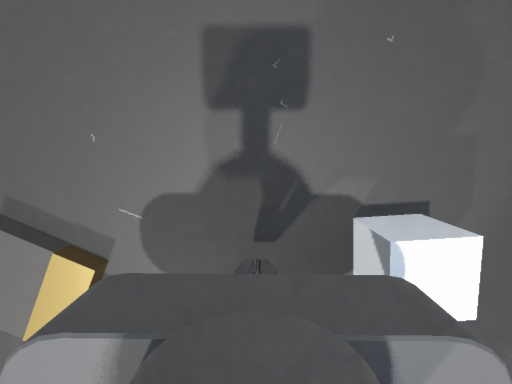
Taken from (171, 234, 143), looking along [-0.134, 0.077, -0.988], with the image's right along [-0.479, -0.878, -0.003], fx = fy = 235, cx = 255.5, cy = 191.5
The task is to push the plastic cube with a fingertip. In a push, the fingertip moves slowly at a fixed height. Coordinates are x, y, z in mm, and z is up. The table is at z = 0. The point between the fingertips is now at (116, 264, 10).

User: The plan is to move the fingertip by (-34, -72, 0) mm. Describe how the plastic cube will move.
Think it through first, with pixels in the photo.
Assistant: The push goes from (255, 261) to (388, 254).
In the photo, it goes mostly right.
The center of mass is at (406, 261). Projected to the push's height, it's at (394, 253).
The push's line passes through the center of mass.
Pushing right, through the center of mass, slides it with almost no turn.
Answer: It slides along with almost no turn.

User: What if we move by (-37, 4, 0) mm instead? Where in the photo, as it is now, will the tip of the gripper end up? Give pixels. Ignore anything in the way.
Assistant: (278, 314)

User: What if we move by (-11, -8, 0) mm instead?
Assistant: (276, 271)

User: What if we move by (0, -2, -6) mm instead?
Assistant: (258, 256)

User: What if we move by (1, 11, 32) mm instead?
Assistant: (233, 301)
